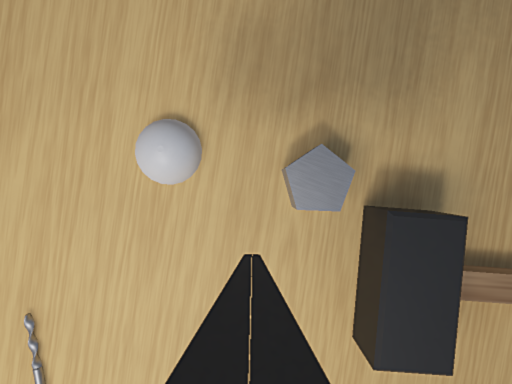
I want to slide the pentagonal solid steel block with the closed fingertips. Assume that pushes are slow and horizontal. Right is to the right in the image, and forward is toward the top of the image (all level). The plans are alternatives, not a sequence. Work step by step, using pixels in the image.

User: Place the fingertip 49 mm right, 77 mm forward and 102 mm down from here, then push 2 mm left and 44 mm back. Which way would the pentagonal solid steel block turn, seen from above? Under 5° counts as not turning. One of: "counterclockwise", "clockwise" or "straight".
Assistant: Center of mass: [315, 180]
Path: [319, 119] to [317, 180]
The line of the push goes through the center of mass.
That leaves almost no lever to turn it.
Answer: straight

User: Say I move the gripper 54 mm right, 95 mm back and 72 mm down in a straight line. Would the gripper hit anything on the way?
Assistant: Path of the gripper's tip: [251, 257] to [334, 376]
Height above the table: 123 mm to 52 mm
Nothing is in the way.
Answer: No

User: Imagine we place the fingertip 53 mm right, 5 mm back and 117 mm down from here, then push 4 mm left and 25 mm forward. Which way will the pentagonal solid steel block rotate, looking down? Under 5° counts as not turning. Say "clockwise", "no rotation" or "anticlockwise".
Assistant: Center of mass: [315, 180]
Path: [321, 229] to [316, 197]
The line of the push goes through the center of mass.
That leaves almost no lever to turn it.
Answer: no rotation

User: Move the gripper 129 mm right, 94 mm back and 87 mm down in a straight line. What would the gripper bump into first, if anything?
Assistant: Path of the gripper's tip: [251, 257] to [436, 361]
Height above the table: 123 mm to 36 mm
After 147 mm, a finger hits the mallet at [417, 350].
Answer: The mallet

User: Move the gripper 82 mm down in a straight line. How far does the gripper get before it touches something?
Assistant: Path of the gripper's tip: [251, 257] to [252, 229]
Height above the table: 123 mm to 41 mm
Nothing is in the way.
Answer: All the way

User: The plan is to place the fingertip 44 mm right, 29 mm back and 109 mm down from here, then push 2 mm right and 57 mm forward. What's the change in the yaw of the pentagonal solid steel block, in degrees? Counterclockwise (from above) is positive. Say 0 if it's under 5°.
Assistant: Center of mass: [315, 180]
Path: [311, 262] to [314, 187]
The line of the push goes through the center of mass.
That leaves almost no lever to turn it.
Answer: 0
